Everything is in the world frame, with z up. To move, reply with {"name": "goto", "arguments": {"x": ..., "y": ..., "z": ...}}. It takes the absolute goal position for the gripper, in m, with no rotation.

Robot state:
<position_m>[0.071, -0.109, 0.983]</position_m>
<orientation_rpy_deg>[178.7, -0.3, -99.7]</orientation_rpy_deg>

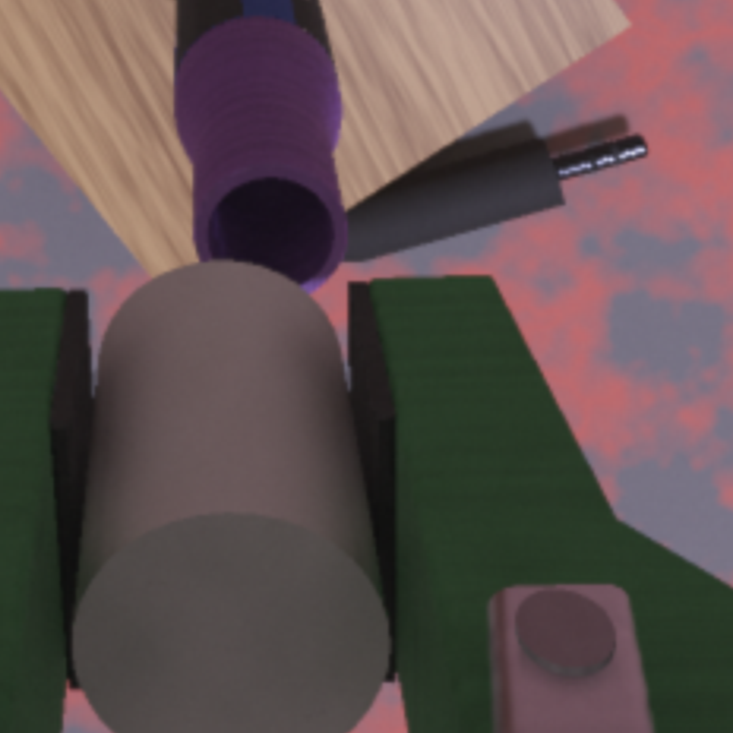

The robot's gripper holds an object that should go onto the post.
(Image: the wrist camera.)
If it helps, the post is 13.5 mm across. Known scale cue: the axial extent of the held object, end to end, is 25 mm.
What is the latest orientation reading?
[178.7, -0.3, -99.7]
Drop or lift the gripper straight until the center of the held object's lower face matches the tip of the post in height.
{"name": "goto", "arguments": {"x": 0.071, "y": -0.109, "z": 0.965}}
